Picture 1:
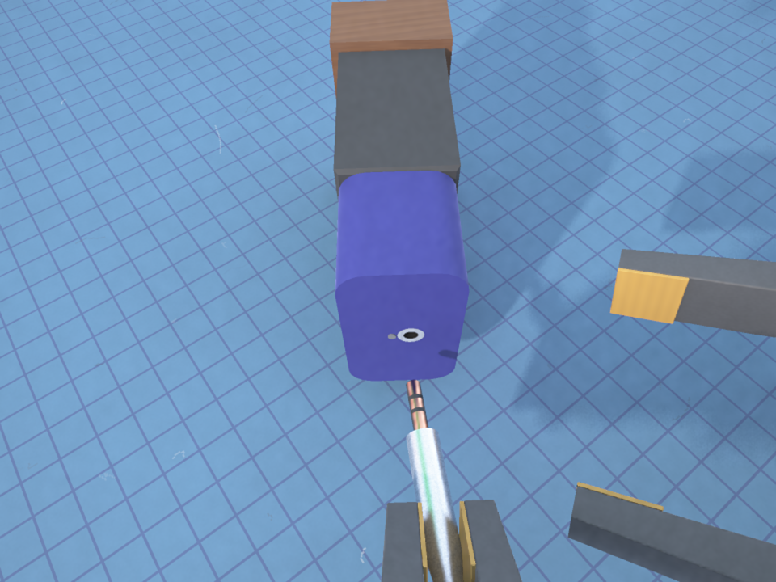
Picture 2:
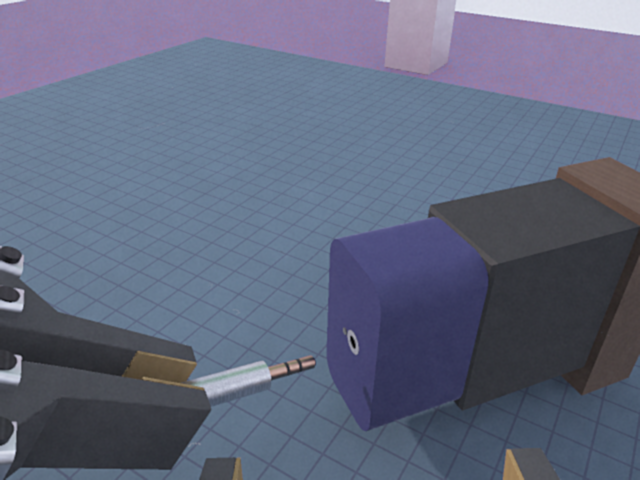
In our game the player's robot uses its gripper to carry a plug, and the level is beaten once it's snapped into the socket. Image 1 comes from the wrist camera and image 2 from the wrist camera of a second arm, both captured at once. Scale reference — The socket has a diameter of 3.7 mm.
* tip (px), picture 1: (412, 382)
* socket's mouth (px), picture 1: (410, 335)
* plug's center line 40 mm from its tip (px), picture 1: (444, 560)
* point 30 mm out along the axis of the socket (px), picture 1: (417, 456)
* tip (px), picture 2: (313, 361)
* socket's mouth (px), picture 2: (353, 342)
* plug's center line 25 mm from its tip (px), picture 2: (223, 387)
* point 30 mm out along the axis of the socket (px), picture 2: (244, 373)
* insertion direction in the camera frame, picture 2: [0.92, -0.20, 0.33]
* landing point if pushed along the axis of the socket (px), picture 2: (352, 349)
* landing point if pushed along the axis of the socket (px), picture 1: (410, 340)
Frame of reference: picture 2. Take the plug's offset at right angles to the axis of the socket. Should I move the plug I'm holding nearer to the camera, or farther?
I should move it nearer.
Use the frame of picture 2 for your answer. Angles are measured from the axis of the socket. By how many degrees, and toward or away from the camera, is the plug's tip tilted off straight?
9 degrees, away from the camera.
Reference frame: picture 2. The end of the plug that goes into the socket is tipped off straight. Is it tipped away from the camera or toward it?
away
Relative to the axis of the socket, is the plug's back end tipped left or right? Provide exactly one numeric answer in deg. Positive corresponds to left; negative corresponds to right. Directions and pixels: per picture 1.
-6
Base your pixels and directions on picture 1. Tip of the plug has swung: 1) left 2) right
1
